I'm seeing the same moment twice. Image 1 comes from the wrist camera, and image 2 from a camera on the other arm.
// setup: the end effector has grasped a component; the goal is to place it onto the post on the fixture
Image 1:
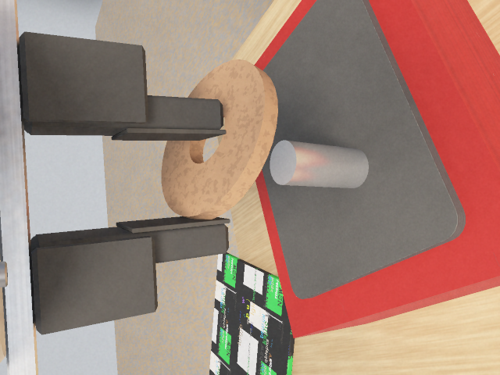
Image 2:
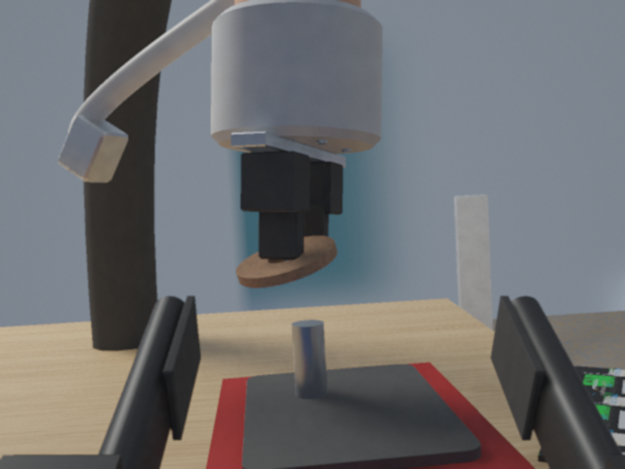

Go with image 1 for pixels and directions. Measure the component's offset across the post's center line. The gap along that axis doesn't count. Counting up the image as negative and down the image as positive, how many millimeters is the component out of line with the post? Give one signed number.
-5 mm

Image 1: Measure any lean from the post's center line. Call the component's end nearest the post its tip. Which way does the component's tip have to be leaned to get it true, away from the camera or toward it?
Toward

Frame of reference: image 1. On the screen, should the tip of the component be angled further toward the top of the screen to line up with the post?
Yes

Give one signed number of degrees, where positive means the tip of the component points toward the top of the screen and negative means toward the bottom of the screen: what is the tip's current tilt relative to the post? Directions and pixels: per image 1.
-16.2

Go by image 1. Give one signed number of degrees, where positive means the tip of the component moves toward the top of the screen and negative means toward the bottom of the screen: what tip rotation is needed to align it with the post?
16.2

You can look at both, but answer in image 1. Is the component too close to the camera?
Yes.
